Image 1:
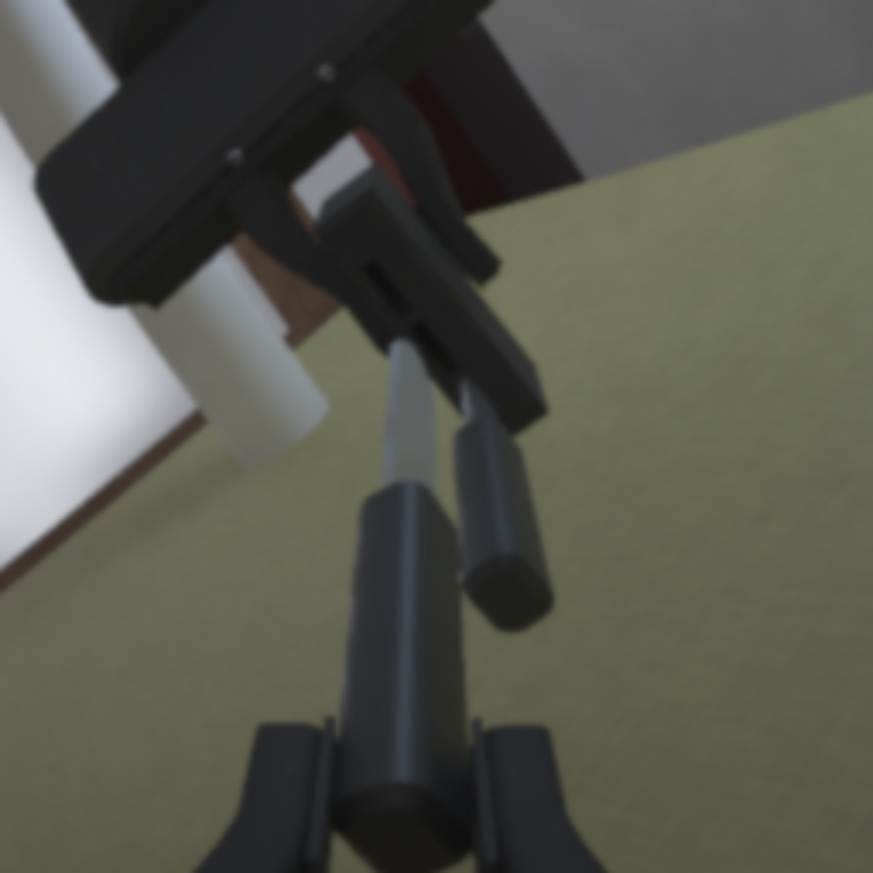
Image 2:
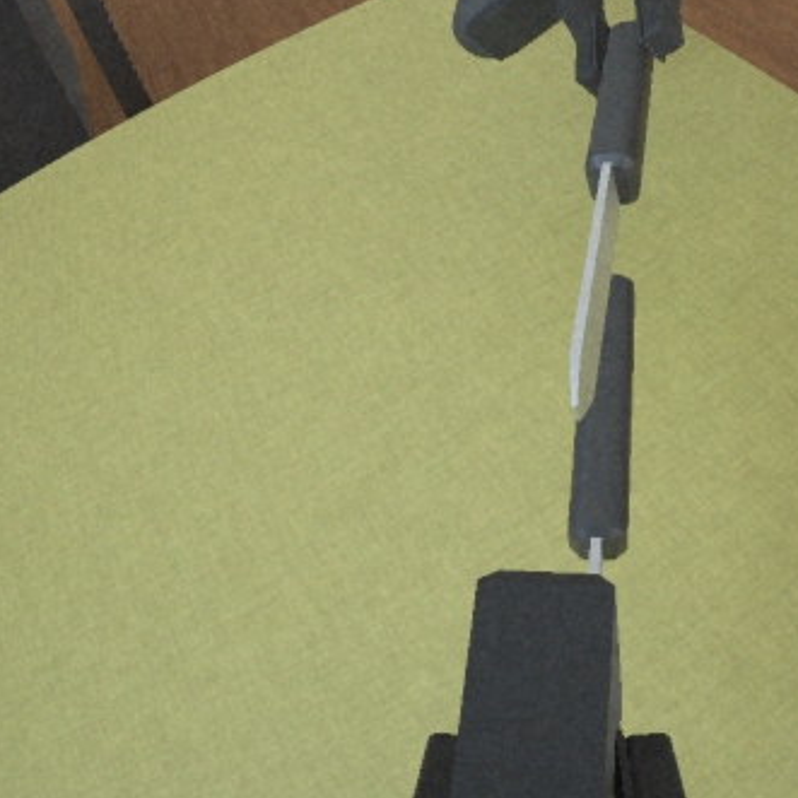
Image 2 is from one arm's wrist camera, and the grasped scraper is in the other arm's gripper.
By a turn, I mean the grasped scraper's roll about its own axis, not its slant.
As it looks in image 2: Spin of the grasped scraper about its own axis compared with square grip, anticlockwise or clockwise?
Clockwise

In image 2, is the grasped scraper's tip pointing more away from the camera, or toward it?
Toward

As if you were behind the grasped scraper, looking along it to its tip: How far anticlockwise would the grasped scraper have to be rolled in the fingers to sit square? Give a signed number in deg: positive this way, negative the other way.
-30

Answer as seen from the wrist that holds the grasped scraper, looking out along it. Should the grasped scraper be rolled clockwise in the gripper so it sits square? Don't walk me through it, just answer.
Yes

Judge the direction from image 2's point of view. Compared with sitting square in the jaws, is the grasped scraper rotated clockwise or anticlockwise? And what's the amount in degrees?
Clockwise, 30°
